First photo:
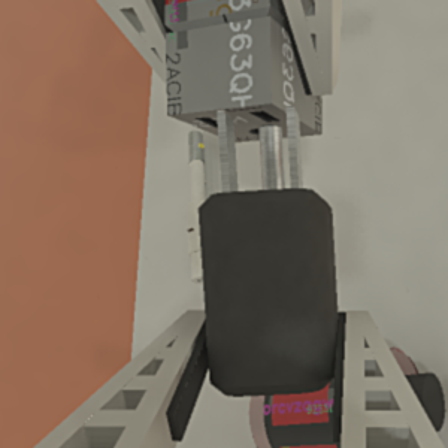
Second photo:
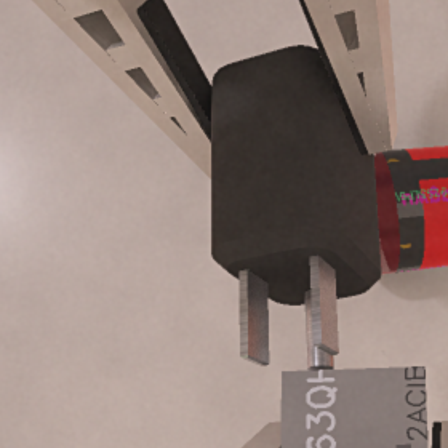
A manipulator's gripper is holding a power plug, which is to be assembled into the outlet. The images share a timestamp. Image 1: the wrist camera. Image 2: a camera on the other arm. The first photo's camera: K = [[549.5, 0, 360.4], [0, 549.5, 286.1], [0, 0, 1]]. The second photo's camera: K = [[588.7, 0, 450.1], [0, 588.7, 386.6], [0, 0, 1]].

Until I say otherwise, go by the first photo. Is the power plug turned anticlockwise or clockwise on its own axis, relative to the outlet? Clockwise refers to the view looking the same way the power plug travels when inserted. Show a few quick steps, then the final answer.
Across its tip, its midline runs from [228, 121] to [300, 116]
Matched to the outlet, that would run from [232, 123] to [297, 114]
So it's rolled about 17° clockwise
=> Clockwise
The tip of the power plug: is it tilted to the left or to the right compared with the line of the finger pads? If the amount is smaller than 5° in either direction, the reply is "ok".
ok
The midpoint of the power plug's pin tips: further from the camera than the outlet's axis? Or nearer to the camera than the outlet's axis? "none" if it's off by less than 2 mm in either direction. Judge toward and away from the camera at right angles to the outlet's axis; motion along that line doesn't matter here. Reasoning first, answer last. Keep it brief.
The first photo: tip at [264, 119], outlet at [250, 125]
The second photo: tip at [305, 364], outlet at [361, 384]
Let g be the gap along the axis, d the offset away from the first photo's camera, and s the offset to the right in the first photo
s ≈ 2.8 mm
In the first photo it looks -1.3 mm out along the axis: 0.97 g + 0.25 d = -1.3
In the second photo it looks -9.4 mm across the axis (right is positive): 0.56 d - 0.83 s = -9.4
Solving: g = 1.9 mm, d = -12.6 mm
=> Nearer
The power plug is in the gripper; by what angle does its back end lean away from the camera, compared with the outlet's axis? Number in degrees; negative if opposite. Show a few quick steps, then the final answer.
If it were straight, the power plug would be seen about 75° from end-on
It's seen about 75° from end-on
Its back end leans 75 - 75 = 0°
=> 0
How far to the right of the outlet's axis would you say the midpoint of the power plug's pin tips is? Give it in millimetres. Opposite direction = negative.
2.8
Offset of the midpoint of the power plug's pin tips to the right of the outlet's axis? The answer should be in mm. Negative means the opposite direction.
2.8
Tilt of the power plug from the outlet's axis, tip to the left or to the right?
Left
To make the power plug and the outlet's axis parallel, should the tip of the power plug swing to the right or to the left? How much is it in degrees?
3° right
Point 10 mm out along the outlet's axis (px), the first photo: [251, 171]
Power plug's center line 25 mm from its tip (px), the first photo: [272, 245]
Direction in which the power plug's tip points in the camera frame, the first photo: [-0.05, -1.00, -0.04]
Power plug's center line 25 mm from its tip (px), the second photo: [300, 229]
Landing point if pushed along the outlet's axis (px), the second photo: [305, 374]
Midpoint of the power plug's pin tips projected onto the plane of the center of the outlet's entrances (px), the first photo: [264, 109]
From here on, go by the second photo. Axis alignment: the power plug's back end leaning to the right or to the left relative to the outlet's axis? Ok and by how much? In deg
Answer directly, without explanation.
2° left
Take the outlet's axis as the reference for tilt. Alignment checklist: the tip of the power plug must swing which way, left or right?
left
